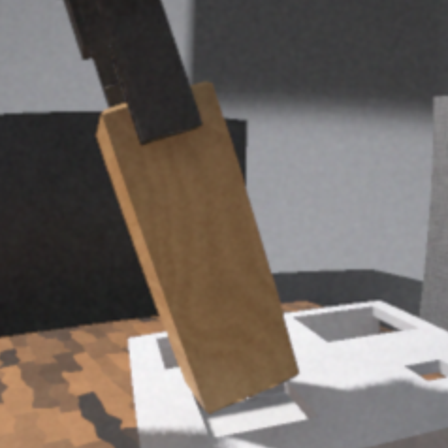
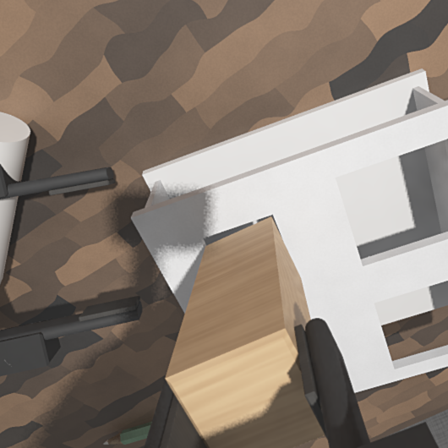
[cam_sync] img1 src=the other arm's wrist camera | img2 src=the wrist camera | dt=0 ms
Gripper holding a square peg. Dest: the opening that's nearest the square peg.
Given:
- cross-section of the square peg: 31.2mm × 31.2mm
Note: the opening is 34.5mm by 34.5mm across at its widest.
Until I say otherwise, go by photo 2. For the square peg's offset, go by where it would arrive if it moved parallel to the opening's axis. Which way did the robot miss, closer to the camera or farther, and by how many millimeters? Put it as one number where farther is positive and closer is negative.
-3.2 mm
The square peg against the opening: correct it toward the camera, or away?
away
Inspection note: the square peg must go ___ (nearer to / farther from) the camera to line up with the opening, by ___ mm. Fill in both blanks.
Farther from, 3.2 mm
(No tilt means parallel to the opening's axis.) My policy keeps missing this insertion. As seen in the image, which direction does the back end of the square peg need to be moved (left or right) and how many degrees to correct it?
Right, 2 degrees
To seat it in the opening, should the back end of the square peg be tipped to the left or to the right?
right
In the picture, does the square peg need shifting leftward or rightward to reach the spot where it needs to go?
It needs shifting leftward.
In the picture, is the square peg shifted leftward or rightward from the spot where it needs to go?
It's shifted rightward.
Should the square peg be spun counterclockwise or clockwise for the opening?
Clockwise
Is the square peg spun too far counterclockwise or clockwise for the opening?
Counterclockwise
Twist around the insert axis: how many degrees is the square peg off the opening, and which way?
5°, counterclockwise
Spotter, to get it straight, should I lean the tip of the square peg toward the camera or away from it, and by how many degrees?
Toward the camera, 12°
